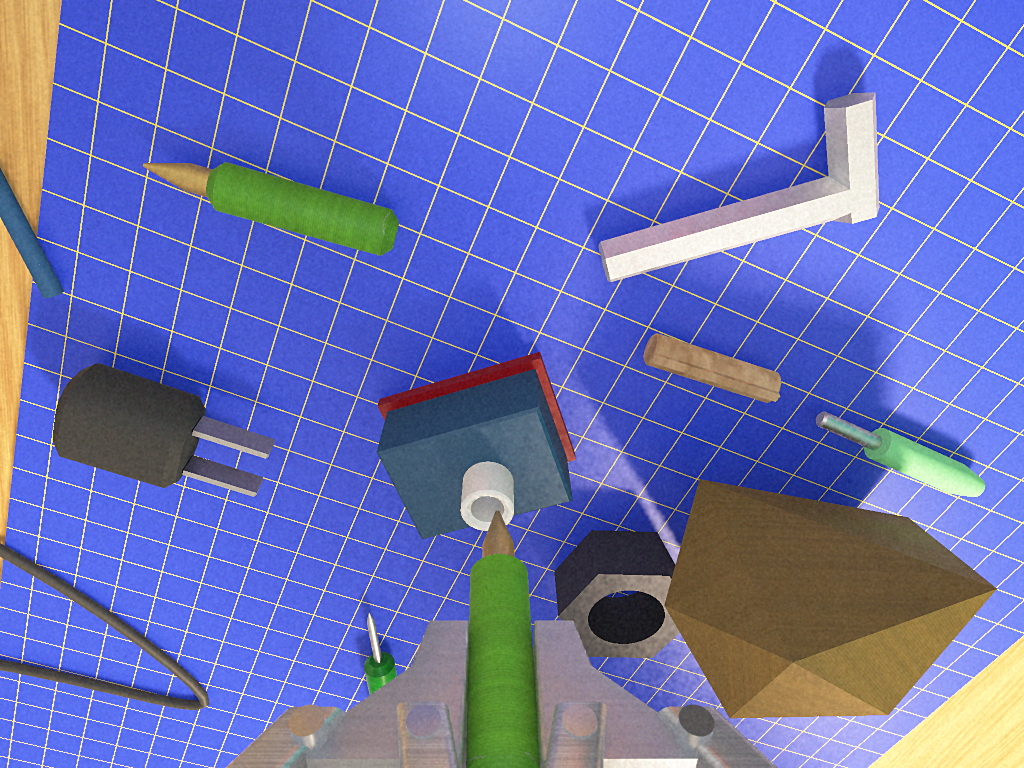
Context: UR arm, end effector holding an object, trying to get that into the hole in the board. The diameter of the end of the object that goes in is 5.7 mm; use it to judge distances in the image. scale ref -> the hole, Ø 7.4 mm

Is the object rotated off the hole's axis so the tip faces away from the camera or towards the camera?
Towards

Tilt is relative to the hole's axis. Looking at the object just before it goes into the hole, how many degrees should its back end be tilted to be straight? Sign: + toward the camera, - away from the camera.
+3°

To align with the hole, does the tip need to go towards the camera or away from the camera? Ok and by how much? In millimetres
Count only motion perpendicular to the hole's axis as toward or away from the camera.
11.4 mm away

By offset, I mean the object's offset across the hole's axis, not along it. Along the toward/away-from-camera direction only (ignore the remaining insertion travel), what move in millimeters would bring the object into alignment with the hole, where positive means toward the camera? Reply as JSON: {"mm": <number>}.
{"mm": -11.4}

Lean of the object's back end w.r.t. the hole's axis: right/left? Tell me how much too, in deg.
1° right

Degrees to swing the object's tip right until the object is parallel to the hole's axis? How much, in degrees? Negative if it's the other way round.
1

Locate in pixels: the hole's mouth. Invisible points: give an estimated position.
[487, 511]

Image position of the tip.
[497, 511]

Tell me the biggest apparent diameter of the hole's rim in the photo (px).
34

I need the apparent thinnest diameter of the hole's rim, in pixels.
26

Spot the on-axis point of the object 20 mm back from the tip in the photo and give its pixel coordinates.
[499, 595]

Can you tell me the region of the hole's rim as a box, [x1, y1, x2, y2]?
[470, 498, 504, 524]

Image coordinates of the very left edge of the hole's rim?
[470, 511]

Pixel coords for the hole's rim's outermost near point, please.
[487, 498]

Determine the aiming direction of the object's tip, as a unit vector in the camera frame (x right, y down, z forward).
[-0.02, -0.55, 0.83]

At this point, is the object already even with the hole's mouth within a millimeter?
No
